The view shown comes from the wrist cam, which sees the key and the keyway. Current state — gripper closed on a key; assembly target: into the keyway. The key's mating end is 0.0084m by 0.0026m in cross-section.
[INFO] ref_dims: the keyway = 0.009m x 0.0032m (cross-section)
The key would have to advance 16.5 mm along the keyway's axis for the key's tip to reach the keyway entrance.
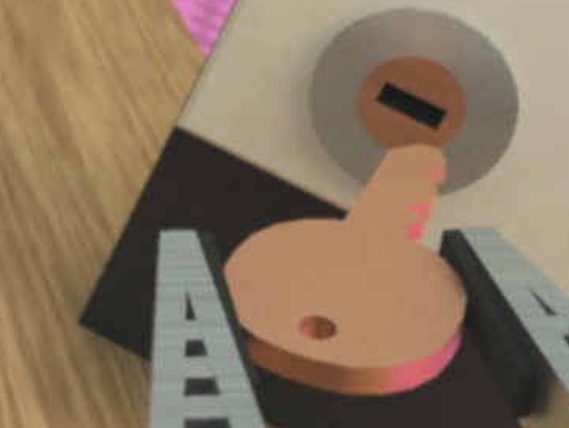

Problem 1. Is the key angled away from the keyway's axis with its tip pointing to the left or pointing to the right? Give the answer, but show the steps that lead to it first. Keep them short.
Tip at x=429, y=154
30 mm back along its center line: x=351, y=282
If it were straight, that would be at x=412, y=258
The difference has a component of 54.9 px to the left
At about 9.45 px/mm, that's 54.9 / 9.45 = 5.8 mm
Its back end leans asin(5.8 / 30) = 11° that way, so its tip points to the right
So: Right
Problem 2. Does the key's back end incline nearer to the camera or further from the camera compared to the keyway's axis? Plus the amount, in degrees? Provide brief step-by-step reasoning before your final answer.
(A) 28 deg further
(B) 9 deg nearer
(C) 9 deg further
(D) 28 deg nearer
Tip at x=429, y=154
30 mm back along its center line: x=351, y=282
If it were straight, that would be at x=412, y=258
The difference has a component of 39.6 px further from the camera
At about 8.07 px/mm, that's 39.6 / 8.07 = 4.9 mm
Its back end leans asin(4.9 / 30) = 9° that way, so its tip points nearer to the camera
So: C
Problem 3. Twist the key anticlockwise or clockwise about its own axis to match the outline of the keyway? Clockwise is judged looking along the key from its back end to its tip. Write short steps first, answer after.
Across its tip, its midline runs from x=419, y=152 to x=439, y=157
Matched to the keyway, that would run from x=420, y=149 to x=438, y=159
So it's rolled about 19° anticlockwise
So: Clockwise
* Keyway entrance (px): x=411, y=106
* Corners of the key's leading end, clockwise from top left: x=420, y=143, x=440, y=148, x=438, y=165, x=418, y=160
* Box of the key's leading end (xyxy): [418, 143, 440, 165]
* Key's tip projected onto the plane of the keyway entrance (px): x=436, y=108
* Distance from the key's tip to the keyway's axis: 3.4 mm
